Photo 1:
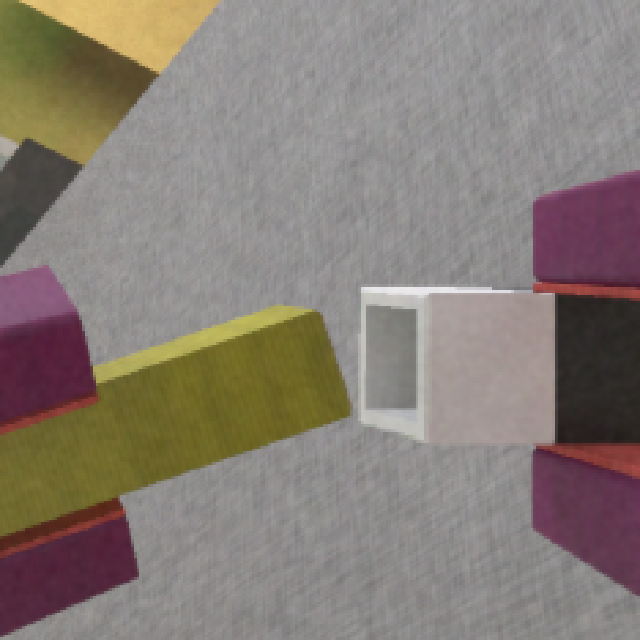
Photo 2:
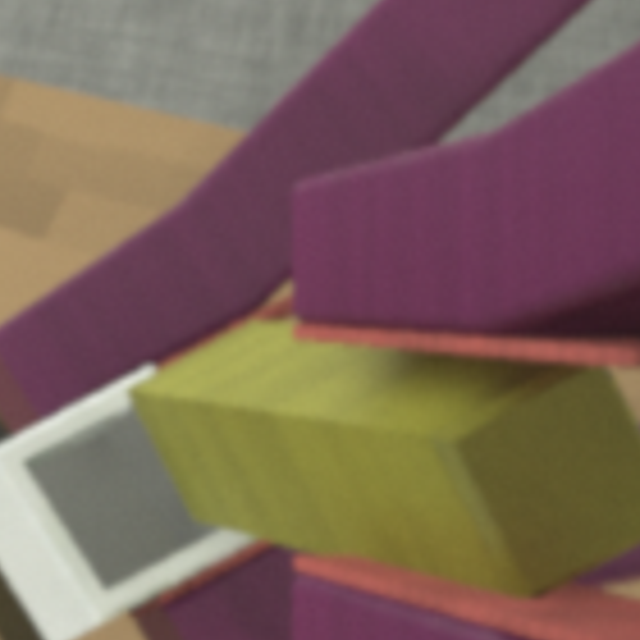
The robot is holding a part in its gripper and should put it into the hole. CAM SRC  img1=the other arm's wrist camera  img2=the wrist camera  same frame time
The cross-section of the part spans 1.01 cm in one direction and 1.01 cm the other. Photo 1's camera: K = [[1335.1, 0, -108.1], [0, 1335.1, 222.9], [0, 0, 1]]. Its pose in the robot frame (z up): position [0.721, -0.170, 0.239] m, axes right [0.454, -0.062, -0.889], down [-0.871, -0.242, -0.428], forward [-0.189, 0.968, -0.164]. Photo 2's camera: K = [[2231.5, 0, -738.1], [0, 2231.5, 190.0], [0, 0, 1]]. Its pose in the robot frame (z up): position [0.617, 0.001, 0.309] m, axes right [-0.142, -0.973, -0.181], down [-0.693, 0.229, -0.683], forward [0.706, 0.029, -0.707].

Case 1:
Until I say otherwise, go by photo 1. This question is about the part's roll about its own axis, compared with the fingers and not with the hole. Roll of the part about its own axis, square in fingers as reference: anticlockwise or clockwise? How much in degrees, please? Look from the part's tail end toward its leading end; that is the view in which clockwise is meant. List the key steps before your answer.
Across its leading end, its midline runs from (304,311) to (333,400)
Square in the fingers, that would run from (314,318) to (323,393)
So it's rolled about 28° anticlockwise
Answer: anticlockwise, 28 degrees

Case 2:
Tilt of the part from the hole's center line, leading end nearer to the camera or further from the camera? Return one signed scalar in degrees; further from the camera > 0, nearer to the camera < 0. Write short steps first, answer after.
If it were straight, the part would be seen about 67° from end-on
It's seen about 72° from end-on
Its tail end leans 72 - 67 = 5° further from the camera, so its leading end points nearer to the camera
Answer: -5

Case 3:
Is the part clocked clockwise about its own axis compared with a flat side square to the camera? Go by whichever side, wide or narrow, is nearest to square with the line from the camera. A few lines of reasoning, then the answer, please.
Across its leading end, its midline runs from (304,311) to (333,400)
Square to the camera, that would run from (301,311) to (337,401)
So it's rolled about 11° clockwise
Answer: yes

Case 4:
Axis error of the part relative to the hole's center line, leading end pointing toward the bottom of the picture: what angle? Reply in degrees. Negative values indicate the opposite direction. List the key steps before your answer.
Leading end at (319,356)
30 mm back along its center line: (17,459)
If it were straight, that would be at (3,355)
The difference has a component of 104.8 px toward the bottom of the picture
At about 10.95 px/mm, that's 104.8 / 10.95 = 9.6 mm
Its tail end leans asin(9.6 / 30) = 19° that way, so its leading end points toward the top of the picture
Answer: -19

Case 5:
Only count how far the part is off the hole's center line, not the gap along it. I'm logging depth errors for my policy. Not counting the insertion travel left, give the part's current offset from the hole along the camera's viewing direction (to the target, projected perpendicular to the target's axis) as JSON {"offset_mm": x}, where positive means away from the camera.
{"offset_mm": -4.9}

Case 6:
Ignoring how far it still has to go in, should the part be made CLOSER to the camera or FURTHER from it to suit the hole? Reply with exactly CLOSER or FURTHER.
FURTHER

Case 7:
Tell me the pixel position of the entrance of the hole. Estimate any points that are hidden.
(390,361)

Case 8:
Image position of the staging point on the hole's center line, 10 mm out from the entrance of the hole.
(292,361)

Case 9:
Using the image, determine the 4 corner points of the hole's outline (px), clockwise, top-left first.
(366,304), (417,309), (416,423), (365,409)

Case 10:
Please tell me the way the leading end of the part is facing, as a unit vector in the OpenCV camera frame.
[0.95, -0.31, 0.05]

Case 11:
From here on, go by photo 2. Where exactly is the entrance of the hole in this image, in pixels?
(126,492)

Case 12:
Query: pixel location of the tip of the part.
(219,419)

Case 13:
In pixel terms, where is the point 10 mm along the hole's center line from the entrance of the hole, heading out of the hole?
(169,461)

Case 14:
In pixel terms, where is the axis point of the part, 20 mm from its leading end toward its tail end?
(374,445)

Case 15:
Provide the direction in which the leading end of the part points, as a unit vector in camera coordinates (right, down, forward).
[-0.04, 0.03, 1.00]

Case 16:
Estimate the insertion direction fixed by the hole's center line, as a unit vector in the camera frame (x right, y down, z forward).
[0.07, 0.33, 0.94]

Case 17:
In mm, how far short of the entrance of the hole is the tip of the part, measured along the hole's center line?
9.4 mm

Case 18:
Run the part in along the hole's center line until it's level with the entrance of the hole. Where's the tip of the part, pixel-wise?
(176,450)

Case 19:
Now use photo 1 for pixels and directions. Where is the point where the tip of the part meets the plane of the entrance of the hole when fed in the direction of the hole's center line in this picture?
(414,356)
